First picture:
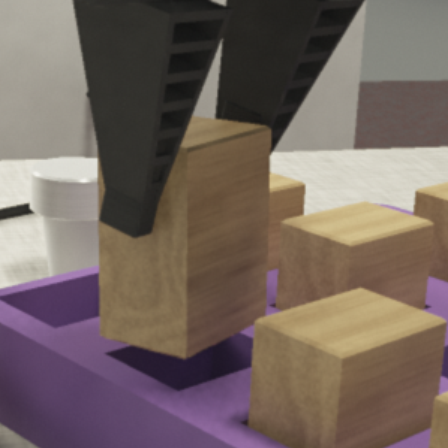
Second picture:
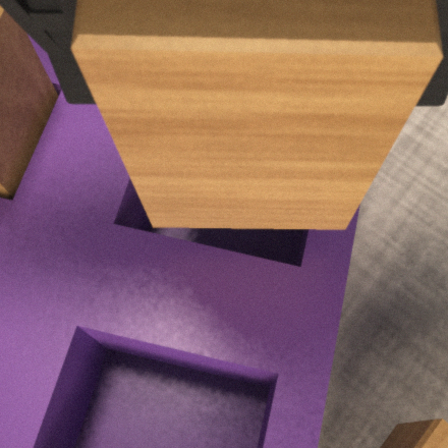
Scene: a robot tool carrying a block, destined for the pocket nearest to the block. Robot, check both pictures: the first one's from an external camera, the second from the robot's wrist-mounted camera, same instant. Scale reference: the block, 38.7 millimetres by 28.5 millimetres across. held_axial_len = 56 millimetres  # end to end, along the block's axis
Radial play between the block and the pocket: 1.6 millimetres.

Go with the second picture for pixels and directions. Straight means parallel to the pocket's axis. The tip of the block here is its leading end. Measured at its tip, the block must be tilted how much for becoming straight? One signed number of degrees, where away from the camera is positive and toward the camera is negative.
-3°

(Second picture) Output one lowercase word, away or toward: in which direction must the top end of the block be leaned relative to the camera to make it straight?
away

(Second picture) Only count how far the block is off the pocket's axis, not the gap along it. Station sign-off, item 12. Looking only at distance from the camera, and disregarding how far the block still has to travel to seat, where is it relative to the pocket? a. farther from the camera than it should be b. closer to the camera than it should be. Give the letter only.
b

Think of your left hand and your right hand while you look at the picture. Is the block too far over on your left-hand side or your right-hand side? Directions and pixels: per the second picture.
It's too far over on the right-hand side.

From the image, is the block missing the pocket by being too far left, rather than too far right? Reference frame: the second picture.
No

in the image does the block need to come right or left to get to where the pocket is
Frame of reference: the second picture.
left

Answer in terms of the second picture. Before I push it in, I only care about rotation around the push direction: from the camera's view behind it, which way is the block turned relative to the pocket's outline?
Counterclockwise
